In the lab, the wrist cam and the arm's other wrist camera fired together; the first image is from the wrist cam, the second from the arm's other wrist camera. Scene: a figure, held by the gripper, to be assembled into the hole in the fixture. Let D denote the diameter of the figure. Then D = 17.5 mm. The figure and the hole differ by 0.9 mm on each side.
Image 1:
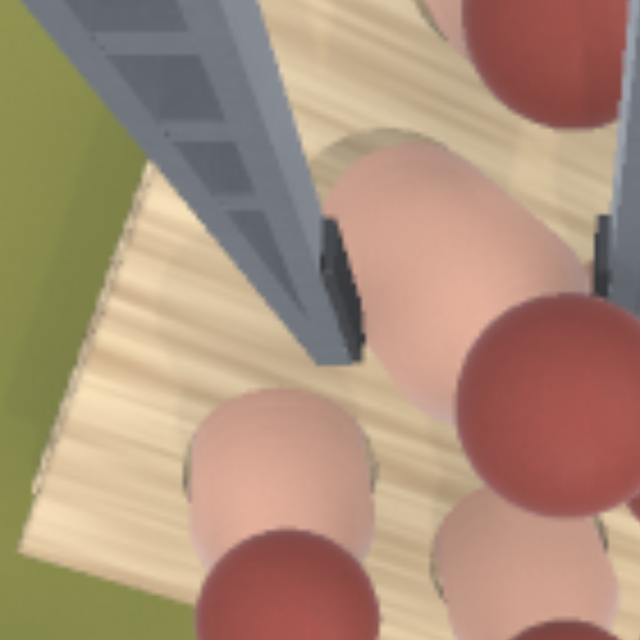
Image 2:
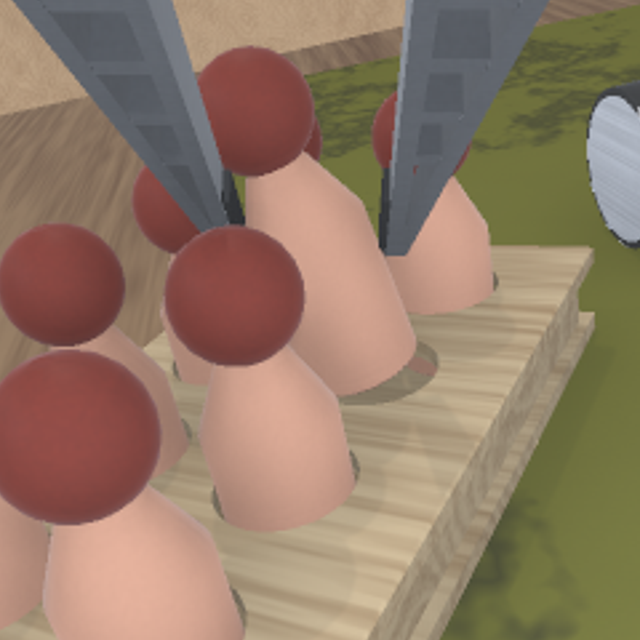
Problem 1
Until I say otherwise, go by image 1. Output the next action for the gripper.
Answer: Swing the figure's back end 11° left, pivoting on its leading end. Shift the figure 2 mm left. Then push it straight in.

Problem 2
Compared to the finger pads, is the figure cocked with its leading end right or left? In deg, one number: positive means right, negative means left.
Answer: -21
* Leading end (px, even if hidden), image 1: (407, 238)
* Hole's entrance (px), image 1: (387, 233)
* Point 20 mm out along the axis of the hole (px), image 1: (408, 316)
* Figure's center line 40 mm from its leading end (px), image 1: (570, 411)
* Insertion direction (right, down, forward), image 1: [-0.15, -0.54, 0.83]
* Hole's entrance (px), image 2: (375, 369)
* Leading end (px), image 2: (361, 361)
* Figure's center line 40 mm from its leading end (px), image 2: (250, 107)
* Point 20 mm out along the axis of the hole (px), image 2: (351, 246)
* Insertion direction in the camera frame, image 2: [0.19, 0.83, 0.52]
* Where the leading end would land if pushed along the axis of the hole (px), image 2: (363, 371)
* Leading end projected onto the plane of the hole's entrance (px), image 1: (406, 231)

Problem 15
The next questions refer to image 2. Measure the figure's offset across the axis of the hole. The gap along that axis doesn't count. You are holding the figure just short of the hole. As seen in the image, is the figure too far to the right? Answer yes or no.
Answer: No

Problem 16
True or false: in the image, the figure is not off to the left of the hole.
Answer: False

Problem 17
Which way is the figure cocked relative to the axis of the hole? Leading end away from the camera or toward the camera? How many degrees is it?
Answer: 0°
